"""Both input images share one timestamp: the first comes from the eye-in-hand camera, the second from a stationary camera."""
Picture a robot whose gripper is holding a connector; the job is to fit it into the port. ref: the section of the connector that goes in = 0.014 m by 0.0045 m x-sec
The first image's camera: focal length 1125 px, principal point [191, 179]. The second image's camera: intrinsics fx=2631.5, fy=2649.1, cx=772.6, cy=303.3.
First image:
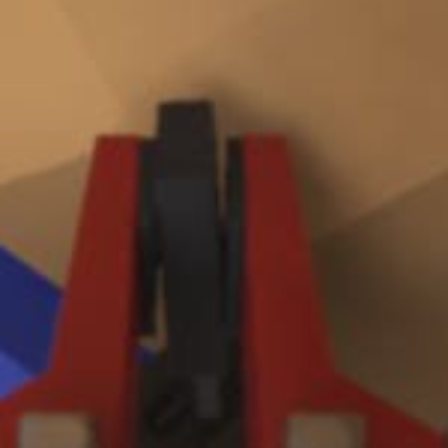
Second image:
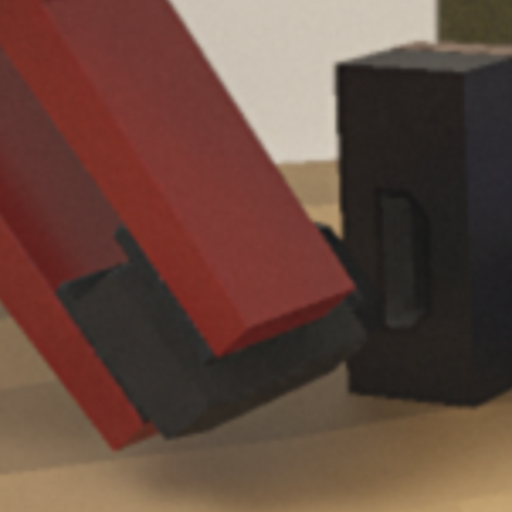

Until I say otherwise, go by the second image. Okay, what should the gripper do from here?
Tilt the connector's rear end 2° further from the camera, pivoting on its tip. Turn it 40° clockwise, as seen from its rear end. Move the connector 1.4 mm toward the bottom of the picture and 3.5 mm nearer to the camera. Then slide it straight in.
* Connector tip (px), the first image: [202, 378]
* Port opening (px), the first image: [181, 397]
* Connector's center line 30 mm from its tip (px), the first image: [189, 199]
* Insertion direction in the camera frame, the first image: [0.03, 0.80, 0.60]
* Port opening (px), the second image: [403, 262]
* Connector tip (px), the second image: [344, 272]
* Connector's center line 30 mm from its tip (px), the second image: [191, 335]
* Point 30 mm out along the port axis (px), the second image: [249, 324]
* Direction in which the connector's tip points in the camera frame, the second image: [0.36, -0.22, 0.91]
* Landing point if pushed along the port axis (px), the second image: [374, 261]
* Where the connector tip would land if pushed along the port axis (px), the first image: [203, 410]
